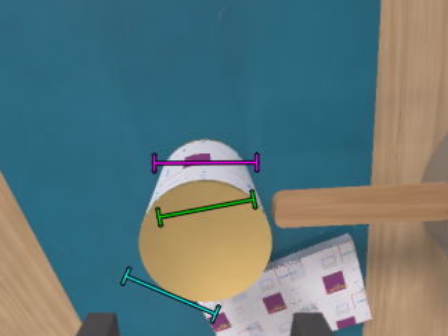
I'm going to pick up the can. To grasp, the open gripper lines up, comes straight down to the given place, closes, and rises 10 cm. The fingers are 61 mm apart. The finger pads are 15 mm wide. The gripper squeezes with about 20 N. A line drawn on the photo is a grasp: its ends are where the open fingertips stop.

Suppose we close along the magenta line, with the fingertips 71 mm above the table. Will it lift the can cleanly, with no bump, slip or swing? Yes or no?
No
